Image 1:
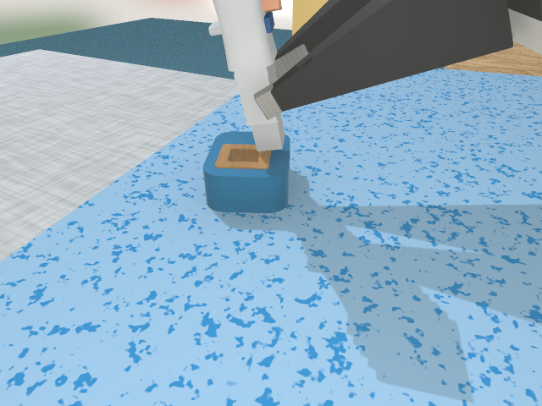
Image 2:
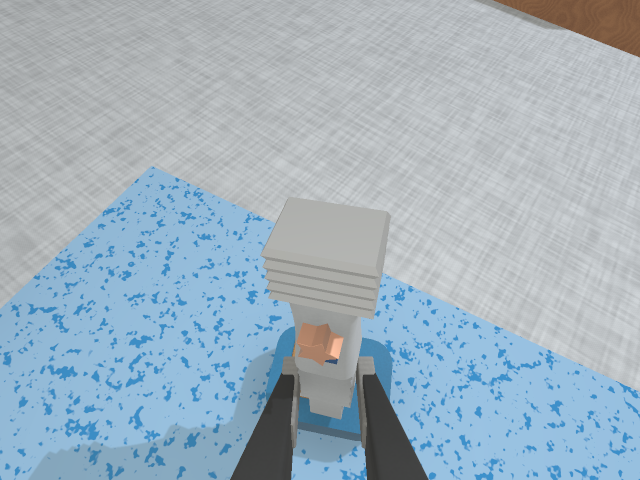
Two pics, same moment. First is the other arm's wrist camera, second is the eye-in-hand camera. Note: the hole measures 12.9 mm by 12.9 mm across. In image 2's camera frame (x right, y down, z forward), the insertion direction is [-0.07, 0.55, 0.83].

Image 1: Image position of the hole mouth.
(244, 154)
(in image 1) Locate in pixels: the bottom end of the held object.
(271, 143)
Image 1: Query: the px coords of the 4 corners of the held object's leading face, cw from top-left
(261, 138), (284, 136), (282, 149), (258, 151)
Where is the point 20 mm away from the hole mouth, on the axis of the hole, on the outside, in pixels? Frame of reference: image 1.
(242, 110)
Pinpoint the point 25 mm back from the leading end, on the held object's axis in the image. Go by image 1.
(259, 91)
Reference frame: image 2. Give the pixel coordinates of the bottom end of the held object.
(329, 401)
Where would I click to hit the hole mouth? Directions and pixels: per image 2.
(318, 368)
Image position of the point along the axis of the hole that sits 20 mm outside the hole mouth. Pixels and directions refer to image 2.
(322, 352)
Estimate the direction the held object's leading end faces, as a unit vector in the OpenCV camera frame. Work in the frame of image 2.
[0.02, 0.71, 0.71]
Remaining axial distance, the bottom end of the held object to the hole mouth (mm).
2.8 mm
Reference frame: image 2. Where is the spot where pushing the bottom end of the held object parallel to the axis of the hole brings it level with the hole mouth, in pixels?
(328, 402)
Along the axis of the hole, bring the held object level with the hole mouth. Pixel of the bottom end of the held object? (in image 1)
(271, 149)
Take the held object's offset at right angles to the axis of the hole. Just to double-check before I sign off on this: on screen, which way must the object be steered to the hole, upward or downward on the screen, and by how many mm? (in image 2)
Upward, 12.4 mm
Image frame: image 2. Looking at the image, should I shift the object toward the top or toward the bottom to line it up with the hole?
Shift it toward the top of the image.
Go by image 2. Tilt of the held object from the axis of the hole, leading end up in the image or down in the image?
down
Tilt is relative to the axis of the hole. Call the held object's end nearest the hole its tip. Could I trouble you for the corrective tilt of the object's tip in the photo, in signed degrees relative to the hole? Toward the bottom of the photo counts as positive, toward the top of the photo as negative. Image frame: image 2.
-11°
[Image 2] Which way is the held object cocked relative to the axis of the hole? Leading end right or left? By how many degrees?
5° right
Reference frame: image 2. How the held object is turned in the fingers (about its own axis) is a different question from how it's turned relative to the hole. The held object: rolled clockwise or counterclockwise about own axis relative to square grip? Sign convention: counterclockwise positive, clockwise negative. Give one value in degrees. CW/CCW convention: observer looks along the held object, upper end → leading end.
-14
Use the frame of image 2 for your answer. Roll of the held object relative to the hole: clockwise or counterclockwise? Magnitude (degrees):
4° clockwise
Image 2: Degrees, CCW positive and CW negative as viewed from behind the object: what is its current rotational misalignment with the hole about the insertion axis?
-4°
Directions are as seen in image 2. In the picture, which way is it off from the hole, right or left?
right
